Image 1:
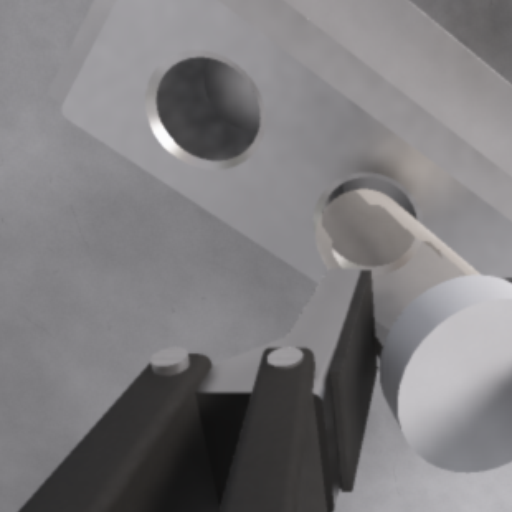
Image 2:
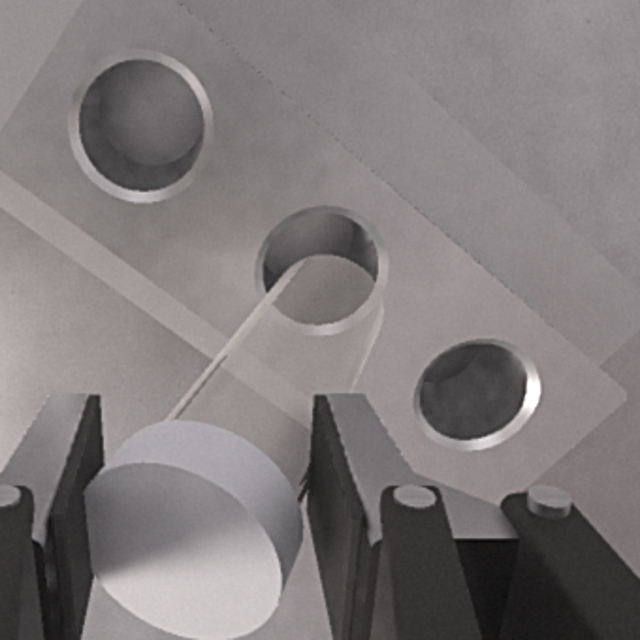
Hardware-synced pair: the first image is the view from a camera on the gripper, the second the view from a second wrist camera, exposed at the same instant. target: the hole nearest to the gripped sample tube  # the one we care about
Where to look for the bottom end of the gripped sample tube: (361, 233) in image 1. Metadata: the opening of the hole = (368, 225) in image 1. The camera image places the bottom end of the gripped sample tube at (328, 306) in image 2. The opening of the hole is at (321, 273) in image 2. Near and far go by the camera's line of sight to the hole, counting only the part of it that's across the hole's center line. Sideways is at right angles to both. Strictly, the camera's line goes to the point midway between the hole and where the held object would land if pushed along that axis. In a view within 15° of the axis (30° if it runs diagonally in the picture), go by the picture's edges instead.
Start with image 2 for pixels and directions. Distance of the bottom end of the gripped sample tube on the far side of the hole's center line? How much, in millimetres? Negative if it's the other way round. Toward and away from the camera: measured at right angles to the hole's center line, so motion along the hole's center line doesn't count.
3
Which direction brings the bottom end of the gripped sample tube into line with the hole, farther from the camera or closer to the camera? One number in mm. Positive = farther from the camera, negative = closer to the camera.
-3
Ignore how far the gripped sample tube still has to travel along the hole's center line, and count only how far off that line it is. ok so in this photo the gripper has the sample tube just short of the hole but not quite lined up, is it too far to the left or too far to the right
too far to the left
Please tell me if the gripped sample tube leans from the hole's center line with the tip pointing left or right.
Right
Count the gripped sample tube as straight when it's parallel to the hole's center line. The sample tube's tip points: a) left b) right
b
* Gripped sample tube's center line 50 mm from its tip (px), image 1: (418, 302)
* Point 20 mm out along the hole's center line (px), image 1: (358, 253)
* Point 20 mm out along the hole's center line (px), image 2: (334, 300)
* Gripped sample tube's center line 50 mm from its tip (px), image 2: (259, 419)
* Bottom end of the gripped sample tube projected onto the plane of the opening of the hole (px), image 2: (320, 286)
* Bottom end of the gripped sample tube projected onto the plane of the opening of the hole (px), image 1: (368, 215)
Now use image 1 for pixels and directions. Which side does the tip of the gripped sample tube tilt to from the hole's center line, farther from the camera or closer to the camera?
Farther
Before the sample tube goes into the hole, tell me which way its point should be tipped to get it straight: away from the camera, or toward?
Toward
